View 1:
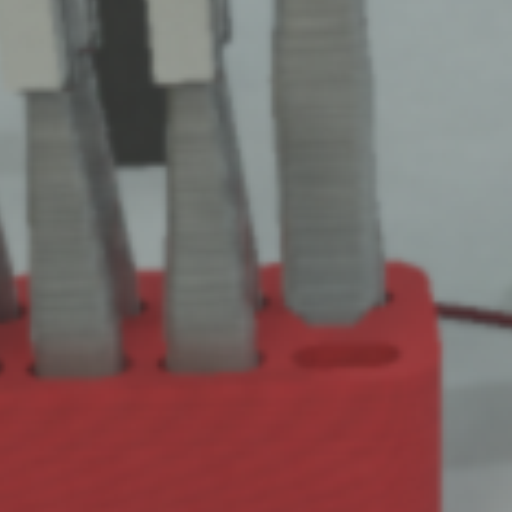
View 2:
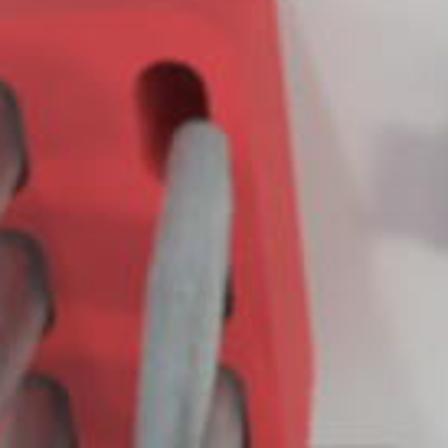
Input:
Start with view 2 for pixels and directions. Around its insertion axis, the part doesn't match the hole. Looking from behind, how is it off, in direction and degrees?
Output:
Clockwise by 3°

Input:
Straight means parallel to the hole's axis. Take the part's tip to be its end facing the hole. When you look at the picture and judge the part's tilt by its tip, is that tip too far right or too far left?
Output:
The tip is too far left.

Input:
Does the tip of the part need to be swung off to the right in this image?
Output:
Yes.

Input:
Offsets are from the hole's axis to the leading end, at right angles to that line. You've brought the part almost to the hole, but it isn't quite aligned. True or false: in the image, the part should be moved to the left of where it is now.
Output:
True
